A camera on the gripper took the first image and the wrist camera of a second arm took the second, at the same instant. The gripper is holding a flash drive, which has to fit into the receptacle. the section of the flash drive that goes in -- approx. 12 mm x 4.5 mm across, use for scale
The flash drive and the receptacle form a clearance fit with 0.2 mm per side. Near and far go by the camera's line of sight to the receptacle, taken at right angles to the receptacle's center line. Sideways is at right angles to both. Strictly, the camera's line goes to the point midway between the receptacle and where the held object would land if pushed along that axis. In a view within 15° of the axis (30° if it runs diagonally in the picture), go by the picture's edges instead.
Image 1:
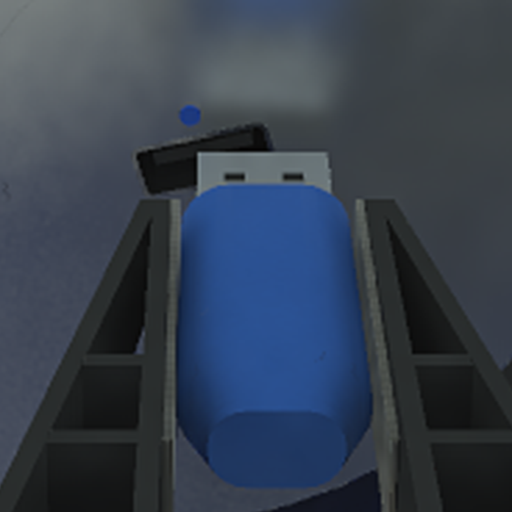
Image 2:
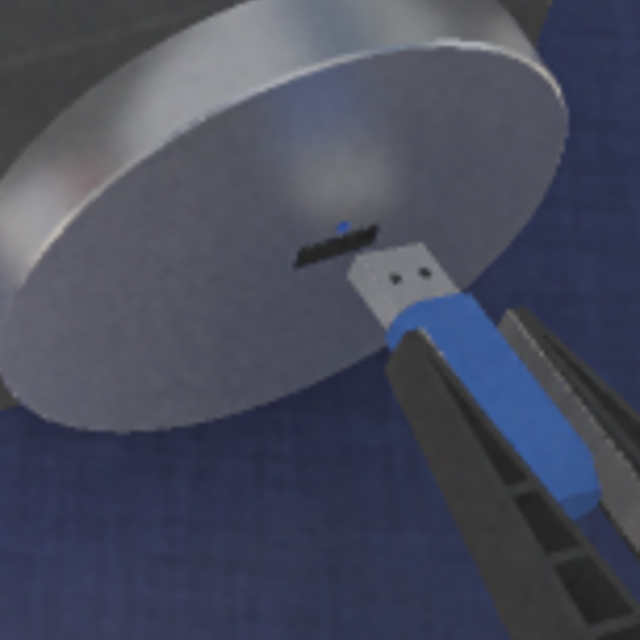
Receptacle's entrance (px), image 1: [204, 160]
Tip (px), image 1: [262, 172]
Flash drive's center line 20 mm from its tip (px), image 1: [267, 273]
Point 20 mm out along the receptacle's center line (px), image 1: [196, 279]
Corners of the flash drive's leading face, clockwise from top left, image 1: [197, 150], [327, 150], [326, 194], [197, 194]
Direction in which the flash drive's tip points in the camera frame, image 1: [0.00, -0.36, 0.93]
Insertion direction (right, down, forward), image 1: [0.03, -0.46, 0.89]
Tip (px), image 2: [384, 258]
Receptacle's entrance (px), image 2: [336, 246]
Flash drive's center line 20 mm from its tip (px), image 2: [458, 358]
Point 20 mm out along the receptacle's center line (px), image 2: [398, 356]
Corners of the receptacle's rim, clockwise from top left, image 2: [300, 248], [377, 225], [371, 244], [295, 267]
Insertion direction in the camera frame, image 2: [-0.34, -0.77, 0.53]
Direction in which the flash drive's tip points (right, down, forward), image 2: [-0.40, -0.70, 0.60]
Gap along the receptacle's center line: 4.3 mm
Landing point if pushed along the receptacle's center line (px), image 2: [371, 235]
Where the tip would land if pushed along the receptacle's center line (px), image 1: [262, 148]
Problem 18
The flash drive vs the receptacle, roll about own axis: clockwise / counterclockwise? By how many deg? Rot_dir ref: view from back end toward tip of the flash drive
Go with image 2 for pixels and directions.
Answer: 15° clockwise
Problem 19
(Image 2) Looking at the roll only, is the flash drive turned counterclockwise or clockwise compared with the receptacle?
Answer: Clockwise
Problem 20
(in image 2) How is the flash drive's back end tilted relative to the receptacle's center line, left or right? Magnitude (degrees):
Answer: 6° right
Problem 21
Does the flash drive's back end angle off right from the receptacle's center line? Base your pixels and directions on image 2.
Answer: Yes
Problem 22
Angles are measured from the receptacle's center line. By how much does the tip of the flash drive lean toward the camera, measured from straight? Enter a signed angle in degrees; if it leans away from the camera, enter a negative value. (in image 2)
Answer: -4°
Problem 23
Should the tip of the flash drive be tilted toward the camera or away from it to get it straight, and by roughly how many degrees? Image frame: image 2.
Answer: Toward the camera, 4°
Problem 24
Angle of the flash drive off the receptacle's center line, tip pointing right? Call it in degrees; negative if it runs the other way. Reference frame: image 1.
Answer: -2
